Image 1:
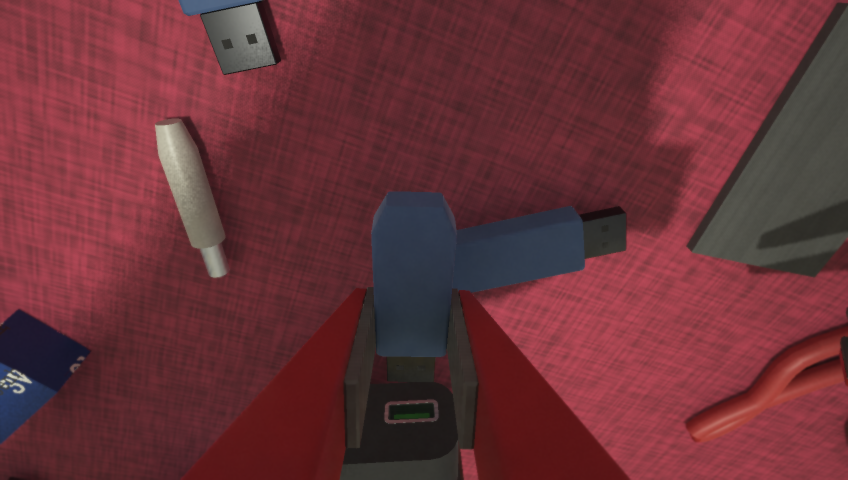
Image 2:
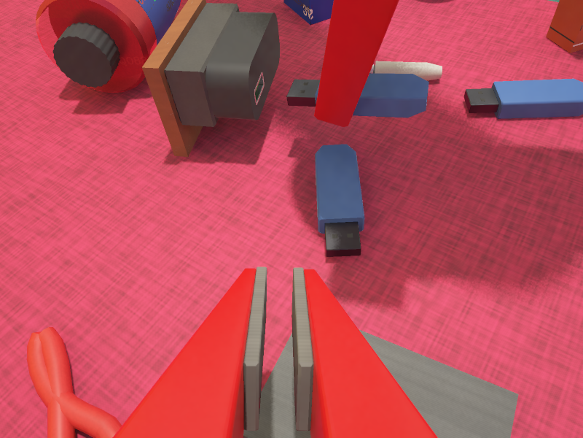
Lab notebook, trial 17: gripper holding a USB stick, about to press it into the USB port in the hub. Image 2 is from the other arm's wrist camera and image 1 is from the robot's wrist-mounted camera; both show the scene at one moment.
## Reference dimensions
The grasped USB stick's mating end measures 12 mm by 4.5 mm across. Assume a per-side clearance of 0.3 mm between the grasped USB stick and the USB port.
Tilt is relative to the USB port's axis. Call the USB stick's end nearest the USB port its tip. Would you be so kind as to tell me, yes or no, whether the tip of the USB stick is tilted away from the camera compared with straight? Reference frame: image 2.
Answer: Yes
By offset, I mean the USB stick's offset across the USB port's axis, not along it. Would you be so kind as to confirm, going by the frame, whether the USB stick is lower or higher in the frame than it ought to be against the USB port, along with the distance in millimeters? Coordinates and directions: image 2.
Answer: Lower, 0.8 mm
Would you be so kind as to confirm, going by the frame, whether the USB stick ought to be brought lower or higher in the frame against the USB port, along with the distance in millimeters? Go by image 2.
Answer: Higher, 0.8 mm
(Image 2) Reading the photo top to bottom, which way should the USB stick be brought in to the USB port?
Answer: Toward the top
